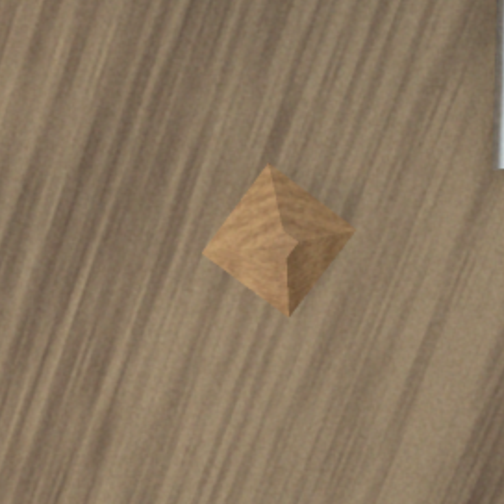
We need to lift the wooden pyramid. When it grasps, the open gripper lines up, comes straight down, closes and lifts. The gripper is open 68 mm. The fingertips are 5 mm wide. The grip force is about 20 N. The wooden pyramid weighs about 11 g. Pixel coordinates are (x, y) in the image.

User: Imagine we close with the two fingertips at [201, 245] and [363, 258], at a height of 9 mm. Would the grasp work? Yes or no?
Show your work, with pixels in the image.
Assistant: Way in: clear.
The fingers overlap it by 11 mm from their tips.
They meet a corner or a slope.
That's too steep for friction to hold.
Answer: No
